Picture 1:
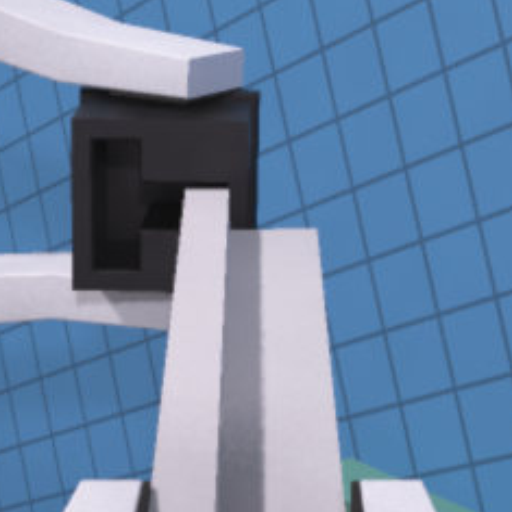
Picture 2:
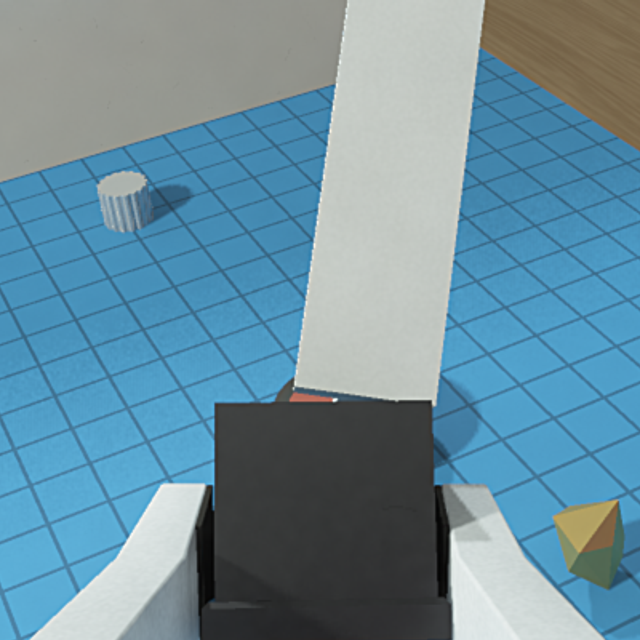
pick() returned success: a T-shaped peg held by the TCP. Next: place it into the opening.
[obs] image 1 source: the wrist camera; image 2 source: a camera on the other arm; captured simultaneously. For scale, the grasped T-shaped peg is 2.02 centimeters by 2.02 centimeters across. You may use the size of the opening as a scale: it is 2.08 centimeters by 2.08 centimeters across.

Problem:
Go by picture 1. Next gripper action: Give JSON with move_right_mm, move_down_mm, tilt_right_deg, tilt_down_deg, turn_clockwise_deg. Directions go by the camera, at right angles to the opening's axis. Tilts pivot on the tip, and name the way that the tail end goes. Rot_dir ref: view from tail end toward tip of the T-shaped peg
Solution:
{"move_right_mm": -14.6, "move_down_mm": -6.4, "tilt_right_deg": -1, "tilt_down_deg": -9, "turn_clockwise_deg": 2}
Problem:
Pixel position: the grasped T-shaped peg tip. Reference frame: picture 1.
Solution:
(252, 250)
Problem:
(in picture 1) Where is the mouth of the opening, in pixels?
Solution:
(159, 207)
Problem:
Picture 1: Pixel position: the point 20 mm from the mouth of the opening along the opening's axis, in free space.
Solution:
(149, 233)
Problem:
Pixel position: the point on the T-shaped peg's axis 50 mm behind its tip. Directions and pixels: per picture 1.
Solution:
(251, 388)
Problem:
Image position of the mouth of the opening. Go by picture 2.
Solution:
(321, 413)
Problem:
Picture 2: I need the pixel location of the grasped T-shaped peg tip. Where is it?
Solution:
(359, 405)
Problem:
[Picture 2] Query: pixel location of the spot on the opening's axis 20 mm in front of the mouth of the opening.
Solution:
(319, 270)
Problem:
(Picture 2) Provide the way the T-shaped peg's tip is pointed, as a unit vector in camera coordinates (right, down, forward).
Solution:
[-0.13, 0.98, -0.15]
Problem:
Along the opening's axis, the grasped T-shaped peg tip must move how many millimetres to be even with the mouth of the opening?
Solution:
2.7 mm
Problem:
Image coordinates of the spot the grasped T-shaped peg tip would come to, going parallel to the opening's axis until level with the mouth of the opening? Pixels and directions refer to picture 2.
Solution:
(359, 423)
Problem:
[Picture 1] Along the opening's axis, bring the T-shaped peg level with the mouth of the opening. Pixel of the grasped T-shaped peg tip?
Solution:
(252, 246)
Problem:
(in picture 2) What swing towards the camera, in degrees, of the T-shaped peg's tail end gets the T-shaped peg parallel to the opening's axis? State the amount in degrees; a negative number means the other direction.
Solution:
1.2
